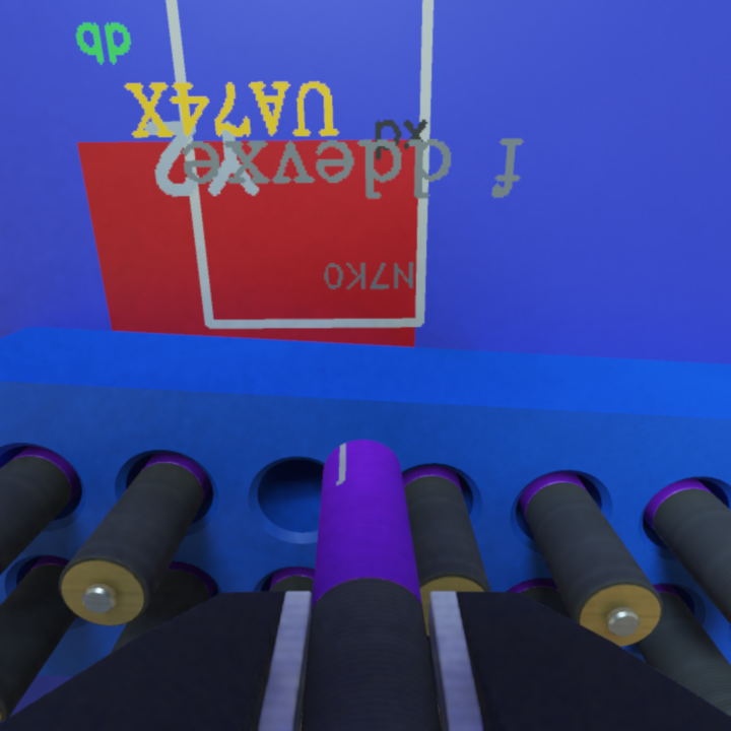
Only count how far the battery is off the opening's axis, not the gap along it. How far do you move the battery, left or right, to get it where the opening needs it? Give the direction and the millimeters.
8.3 mm left
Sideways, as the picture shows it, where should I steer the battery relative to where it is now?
Further left
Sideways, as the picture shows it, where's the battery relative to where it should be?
Too far right
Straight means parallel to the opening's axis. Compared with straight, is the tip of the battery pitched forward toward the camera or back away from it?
The tip is pitched forward toward the camera.
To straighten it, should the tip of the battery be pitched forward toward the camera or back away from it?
The tip should be pitched back away from the camera.
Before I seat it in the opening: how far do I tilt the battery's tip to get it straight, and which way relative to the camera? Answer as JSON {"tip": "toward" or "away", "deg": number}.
{"tip": "away", "deg": 3}
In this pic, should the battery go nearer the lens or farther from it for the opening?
Farther
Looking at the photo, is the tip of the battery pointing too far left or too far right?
It's pointing too far left.
